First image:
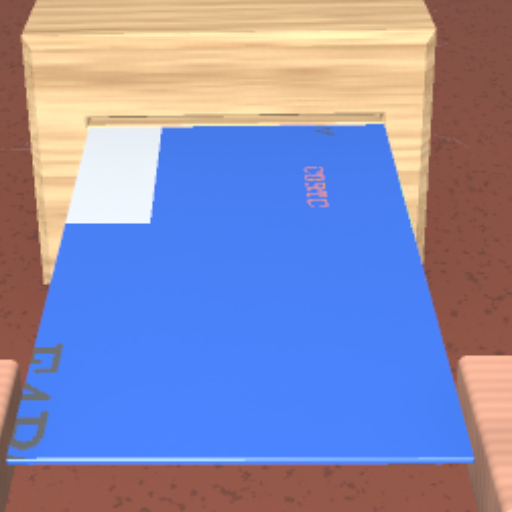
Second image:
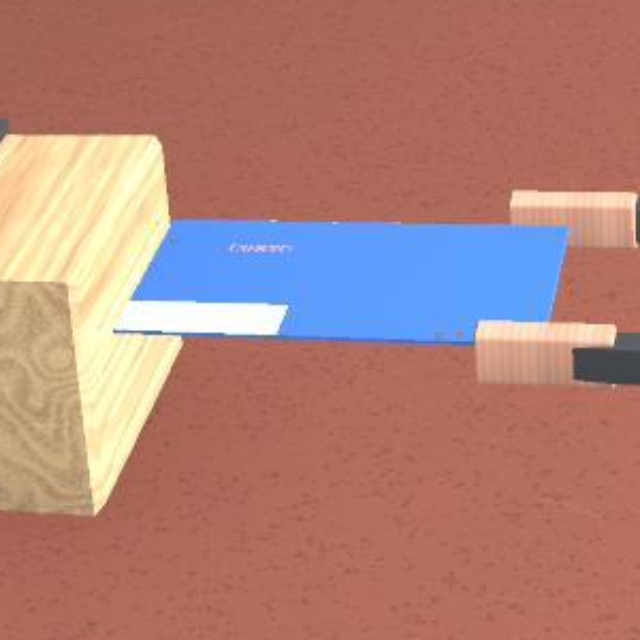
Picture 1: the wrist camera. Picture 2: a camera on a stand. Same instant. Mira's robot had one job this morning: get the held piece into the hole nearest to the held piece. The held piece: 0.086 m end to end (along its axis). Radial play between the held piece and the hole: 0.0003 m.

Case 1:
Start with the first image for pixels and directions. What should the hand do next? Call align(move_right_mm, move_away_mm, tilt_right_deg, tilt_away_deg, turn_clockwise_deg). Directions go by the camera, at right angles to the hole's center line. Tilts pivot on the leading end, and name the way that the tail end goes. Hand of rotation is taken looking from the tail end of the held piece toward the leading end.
align(-0.2, 0.1, 0, 0, 0)
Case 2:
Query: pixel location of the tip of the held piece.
[236, 127]
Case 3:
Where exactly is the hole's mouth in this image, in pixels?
[234, 121]
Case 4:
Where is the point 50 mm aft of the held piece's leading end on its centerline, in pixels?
[237, 283]
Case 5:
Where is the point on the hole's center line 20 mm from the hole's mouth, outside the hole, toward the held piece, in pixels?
[235, 173]
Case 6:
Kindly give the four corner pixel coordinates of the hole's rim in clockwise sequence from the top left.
[92, 119], [378, 115], [378, 123], [92, 127]
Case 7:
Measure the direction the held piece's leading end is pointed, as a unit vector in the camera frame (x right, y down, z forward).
[0.02, -0.39, 0.92]
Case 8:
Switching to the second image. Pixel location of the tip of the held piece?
[144, 274]
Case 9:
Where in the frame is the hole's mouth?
[131, 274]
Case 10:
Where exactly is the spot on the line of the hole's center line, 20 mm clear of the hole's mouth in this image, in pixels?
[222, 276]
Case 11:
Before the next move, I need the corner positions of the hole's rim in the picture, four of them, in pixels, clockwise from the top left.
[159, 219], [160, 226], [100, 334], [99, 327]
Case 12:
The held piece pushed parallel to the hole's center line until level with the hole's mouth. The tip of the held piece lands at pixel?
[131, 273]
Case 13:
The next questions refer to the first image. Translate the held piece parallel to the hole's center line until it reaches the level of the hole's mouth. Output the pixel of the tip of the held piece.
[236, 120]
